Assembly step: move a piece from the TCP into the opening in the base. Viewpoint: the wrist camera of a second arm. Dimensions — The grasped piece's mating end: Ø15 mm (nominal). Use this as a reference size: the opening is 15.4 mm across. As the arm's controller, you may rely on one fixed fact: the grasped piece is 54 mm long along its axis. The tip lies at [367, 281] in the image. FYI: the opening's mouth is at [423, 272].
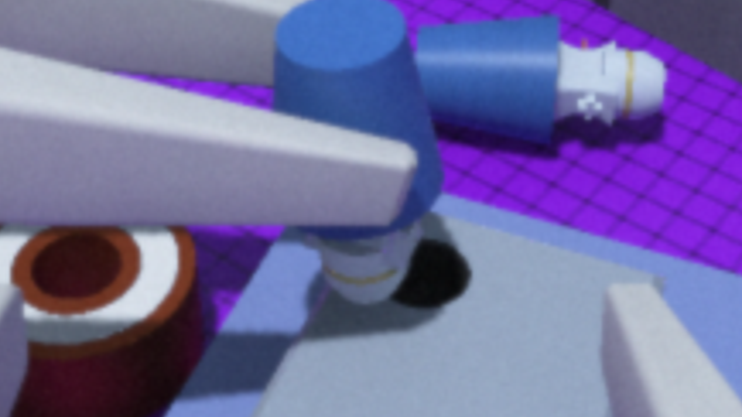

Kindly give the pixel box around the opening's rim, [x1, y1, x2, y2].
[379, 241, 466, 305]

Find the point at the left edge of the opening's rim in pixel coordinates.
[379, 271]

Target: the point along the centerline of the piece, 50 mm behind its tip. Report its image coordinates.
[342, 50]

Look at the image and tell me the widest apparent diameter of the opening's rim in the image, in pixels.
87 px

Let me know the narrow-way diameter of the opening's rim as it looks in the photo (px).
64 px

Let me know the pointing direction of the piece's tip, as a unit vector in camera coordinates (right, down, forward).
[0.07, 0.78, 0.62]

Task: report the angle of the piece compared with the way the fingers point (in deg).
71°

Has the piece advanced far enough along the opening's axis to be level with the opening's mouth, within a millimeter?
Yes

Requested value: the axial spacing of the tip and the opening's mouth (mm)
0.6 mm

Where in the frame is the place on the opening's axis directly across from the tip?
[423, 270]

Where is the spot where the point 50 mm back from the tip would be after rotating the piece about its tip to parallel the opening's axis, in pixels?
[367, 56]

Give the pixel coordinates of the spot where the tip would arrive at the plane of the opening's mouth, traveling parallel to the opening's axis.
[367, 283]

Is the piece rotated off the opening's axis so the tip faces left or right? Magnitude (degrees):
Right, 4°

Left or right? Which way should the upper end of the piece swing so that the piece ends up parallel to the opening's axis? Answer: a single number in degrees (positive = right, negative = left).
4

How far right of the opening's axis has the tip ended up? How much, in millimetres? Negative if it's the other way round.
-9.7

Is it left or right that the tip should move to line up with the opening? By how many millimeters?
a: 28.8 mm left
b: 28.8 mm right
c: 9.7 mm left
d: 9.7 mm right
d

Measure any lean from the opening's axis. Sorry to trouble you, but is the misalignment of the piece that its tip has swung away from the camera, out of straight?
No

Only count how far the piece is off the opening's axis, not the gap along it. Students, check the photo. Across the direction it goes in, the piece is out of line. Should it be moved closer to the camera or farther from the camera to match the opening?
Farther

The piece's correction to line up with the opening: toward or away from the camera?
Away
